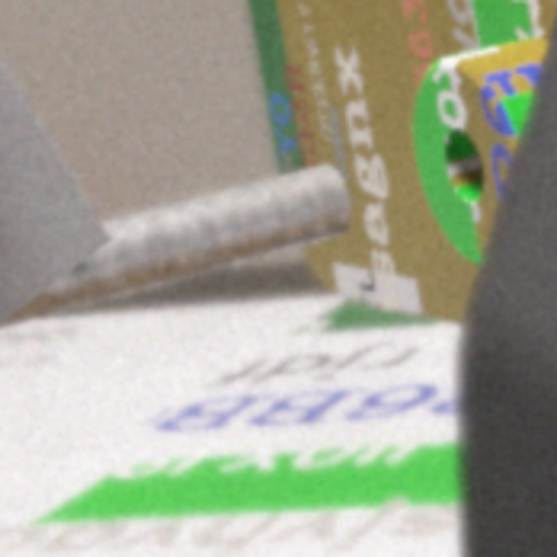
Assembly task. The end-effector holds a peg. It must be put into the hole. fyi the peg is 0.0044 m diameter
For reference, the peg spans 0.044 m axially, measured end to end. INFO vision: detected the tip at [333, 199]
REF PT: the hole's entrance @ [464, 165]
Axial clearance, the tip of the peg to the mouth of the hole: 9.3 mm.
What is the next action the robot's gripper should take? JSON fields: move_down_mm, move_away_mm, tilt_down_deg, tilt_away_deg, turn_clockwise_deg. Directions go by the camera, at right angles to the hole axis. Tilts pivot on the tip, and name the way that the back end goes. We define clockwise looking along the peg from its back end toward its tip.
{"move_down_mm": 0.0, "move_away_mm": -0.1, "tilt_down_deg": 0, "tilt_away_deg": 0, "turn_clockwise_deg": 0}
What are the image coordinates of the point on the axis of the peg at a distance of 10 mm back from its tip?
[185, 239]
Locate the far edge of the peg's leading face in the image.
[318, 203]
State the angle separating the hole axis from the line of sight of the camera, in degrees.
62
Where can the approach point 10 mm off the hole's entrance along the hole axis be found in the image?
[324, 202]
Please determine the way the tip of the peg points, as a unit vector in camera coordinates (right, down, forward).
[0.83, -0.18, 0.53]
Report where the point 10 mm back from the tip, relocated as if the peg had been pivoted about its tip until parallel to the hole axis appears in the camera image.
[184, 239]
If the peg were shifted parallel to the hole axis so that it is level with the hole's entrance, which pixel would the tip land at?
[463, 164]
